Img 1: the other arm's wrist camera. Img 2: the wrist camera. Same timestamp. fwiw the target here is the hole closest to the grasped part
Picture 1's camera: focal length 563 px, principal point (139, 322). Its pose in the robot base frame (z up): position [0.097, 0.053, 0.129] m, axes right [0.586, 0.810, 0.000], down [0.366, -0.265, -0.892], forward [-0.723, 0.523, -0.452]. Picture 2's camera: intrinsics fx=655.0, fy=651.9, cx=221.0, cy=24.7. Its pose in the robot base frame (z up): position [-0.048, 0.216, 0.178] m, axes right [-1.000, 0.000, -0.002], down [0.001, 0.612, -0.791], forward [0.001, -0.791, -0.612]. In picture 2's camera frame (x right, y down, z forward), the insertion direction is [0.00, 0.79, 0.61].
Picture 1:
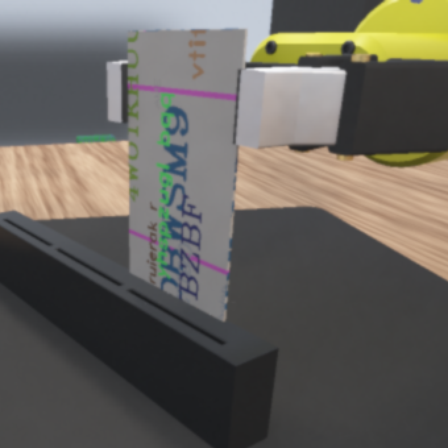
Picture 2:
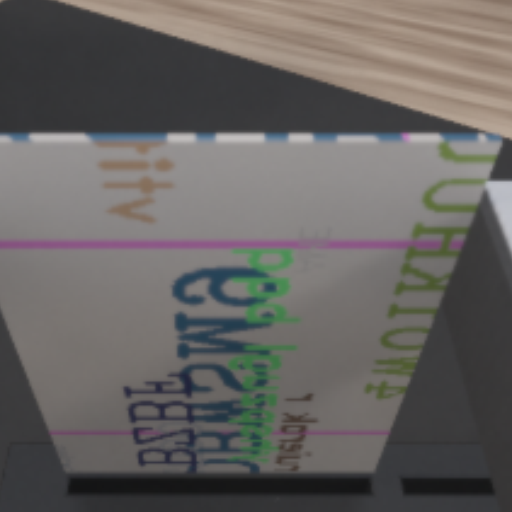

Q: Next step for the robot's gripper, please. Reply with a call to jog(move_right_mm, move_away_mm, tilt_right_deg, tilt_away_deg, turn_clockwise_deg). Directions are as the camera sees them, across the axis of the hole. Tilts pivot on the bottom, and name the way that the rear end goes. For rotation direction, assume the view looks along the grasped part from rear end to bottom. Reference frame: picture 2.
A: jog(0.0, 0.0, 0, 0, 0)
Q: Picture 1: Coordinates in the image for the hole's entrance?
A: (172, 313)
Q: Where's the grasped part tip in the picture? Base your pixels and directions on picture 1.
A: (173, 294)
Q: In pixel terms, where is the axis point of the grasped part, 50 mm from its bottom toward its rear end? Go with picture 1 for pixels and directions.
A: (177, 154)
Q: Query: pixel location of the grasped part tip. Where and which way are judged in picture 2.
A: (219, 469)
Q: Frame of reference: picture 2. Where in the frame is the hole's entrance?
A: (219, 485)
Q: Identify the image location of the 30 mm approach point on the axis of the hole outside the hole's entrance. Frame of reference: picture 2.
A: (218, 416)
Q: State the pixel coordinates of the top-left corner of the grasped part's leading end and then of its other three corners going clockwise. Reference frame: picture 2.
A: (74, 467), (365, 467), (365, 472), (73, 472)
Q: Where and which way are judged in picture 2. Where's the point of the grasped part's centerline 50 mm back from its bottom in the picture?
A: (219, 326)
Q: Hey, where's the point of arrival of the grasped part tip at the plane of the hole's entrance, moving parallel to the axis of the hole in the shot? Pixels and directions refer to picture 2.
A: (219, 485)
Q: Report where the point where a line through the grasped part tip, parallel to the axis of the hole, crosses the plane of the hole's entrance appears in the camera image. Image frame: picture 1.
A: (172, 313)
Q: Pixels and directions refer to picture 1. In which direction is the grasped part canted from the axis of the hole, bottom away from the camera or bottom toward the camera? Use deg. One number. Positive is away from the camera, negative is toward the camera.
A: 0
